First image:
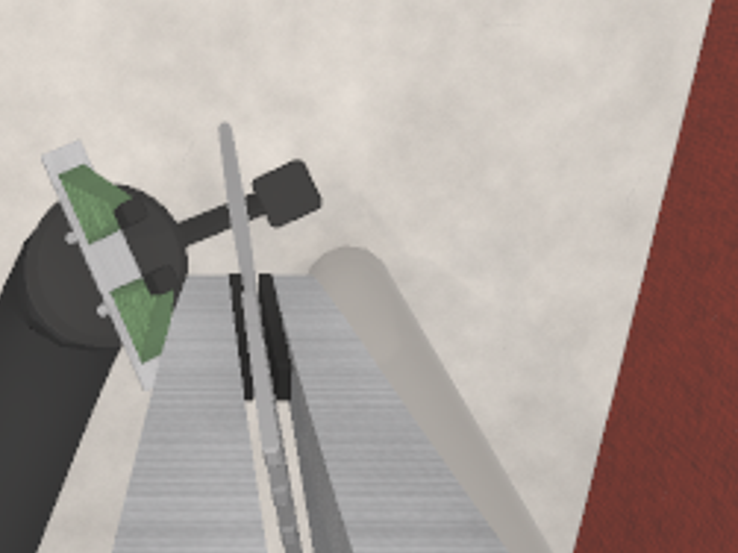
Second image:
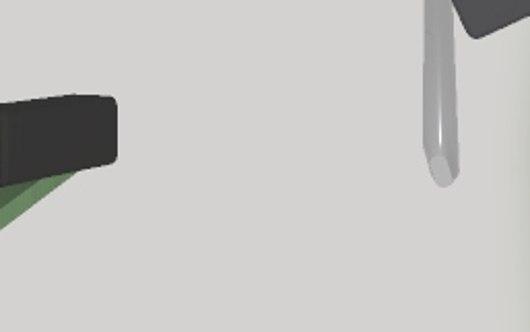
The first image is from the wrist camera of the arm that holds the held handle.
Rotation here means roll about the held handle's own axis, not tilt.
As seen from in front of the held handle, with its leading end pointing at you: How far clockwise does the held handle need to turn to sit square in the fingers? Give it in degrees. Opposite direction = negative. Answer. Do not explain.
-12
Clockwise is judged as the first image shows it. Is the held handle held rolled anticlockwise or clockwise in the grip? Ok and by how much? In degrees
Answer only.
Anticlockwise, 12°
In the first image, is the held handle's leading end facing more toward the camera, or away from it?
Away
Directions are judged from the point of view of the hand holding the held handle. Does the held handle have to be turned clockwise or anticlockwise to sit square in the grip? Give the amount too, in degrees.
Clockwise, 12°
